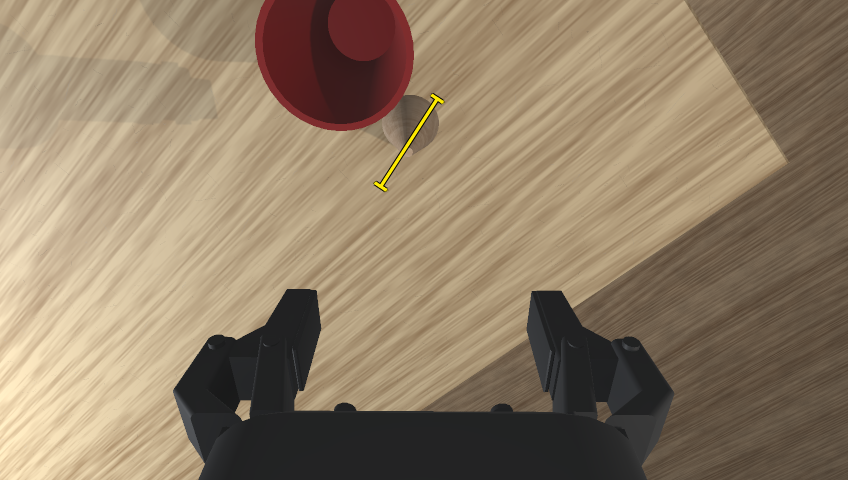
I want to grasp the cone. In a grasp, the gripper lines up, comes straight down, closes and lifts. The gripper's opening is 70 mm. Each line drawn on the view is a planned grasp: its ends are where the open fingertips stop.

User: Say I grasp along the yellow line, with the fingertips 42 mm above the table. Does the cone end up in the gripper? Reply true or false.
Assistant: true
